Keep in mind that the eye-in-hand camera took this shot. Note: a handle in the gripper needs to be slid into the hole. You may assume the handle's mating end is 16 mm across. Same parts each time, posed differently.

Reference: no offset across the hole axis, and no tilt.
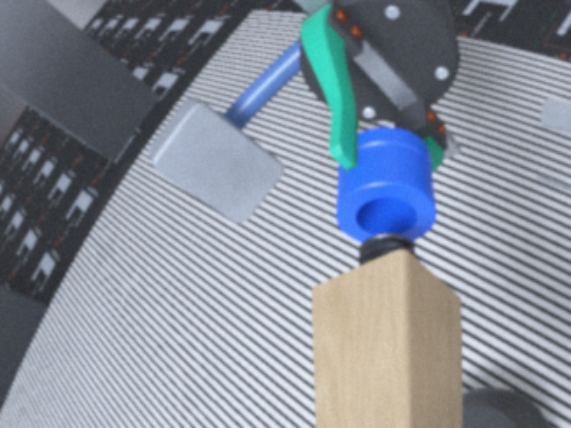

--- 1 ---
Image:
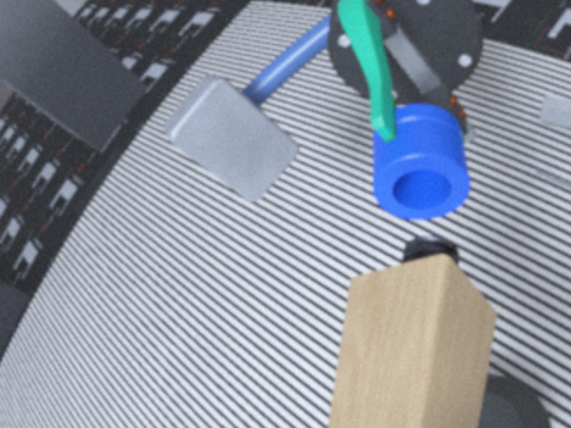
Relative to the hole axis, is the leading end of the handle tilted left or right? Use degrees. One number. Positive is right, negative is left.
+11

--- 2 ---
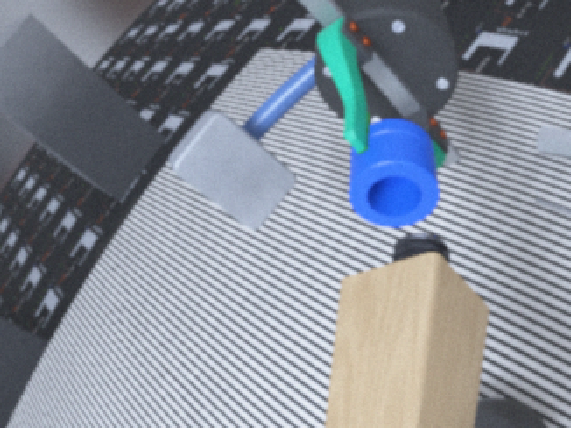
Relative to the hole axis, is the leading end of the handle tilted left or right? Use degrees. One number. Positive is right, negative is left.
+9

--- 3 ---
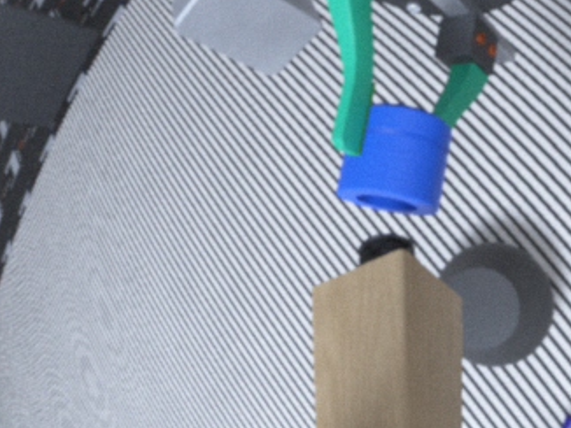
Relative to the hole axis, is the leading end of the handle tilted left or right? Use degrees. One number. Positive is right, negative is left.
-9

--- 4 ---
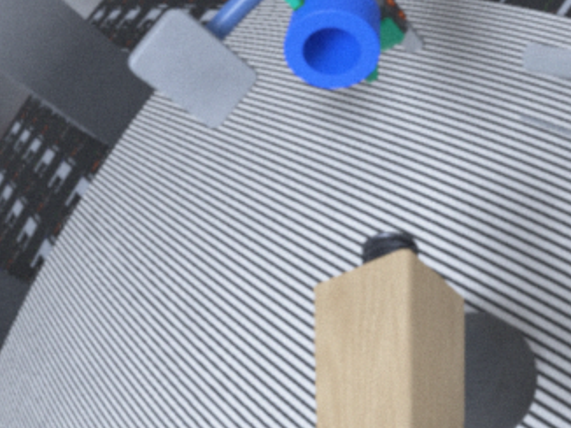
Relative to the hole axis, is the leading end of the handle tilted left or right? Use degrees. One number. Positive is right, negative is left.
0

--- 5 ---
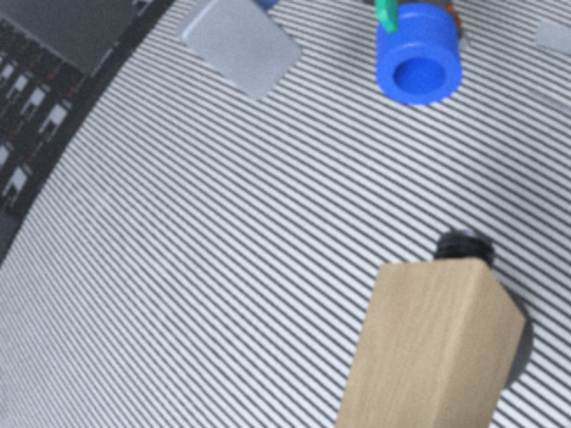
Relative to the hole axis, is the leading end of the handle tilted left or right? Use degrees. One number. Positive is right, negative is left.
+18

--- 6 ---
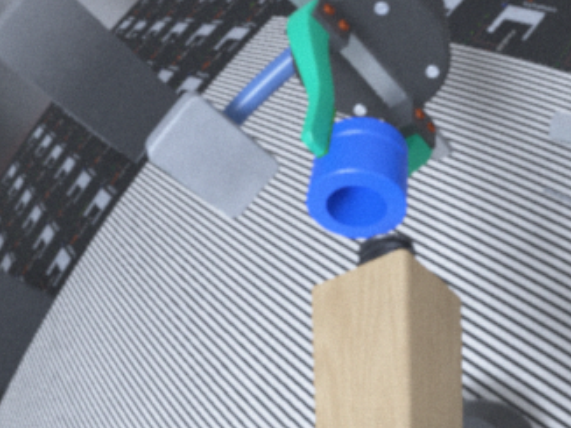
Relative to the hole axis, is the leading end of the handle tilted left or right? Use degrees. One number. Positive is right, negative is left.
-3
